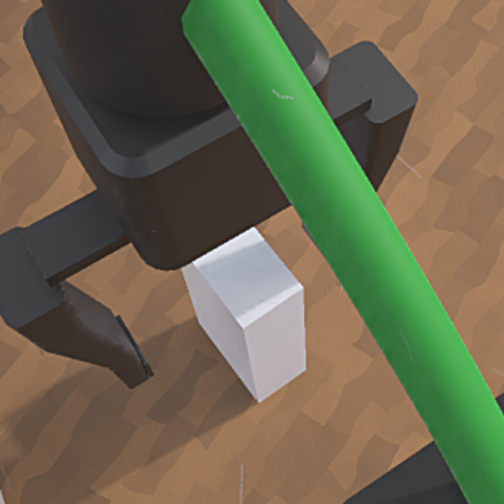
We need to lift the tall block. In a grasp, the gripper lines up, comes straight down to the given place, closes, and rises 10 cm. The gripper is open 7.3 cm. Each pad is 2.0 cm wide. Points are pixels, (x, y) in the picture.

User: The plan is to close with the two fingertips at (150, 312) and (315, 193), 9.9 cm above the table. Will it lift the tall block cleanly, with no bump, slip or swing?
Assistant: No
